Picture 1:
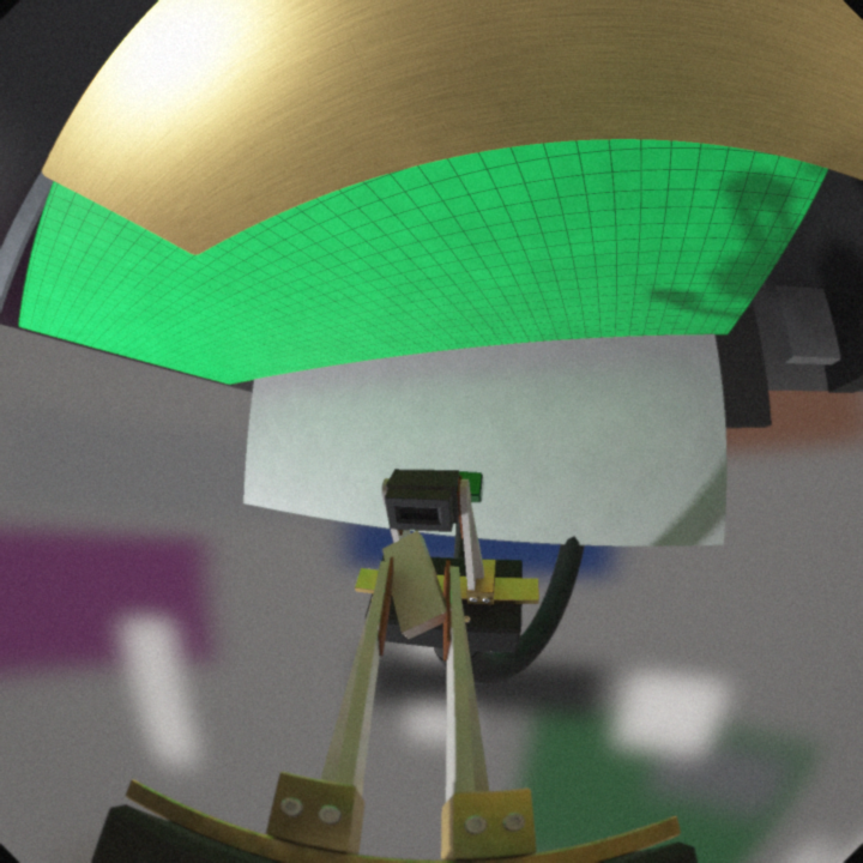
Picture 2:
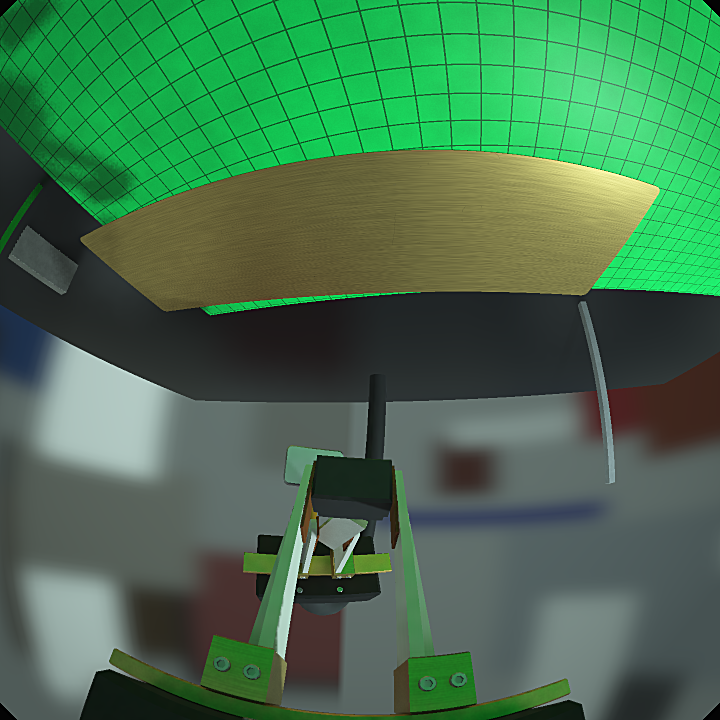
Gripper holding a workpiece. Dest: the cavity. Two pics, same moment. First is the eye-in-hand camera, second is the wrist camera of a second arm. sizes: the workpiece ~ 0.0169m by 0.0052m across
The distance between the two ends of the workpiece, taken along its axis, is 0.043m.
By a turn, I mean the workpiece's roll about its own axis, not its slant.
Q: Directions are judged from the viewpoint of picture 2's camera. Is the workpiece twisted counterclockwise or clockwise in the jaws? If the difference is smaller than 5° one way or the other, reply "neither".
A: clockwise
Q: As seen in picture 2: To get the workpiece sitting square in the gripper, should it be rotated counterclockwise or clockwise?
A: counterclockwise
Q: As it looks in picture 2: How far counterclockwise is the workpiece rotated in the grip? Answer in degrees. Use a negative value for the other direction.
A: -31
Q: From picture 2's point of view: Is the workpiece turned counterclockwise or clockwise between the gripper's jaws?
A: clockwise
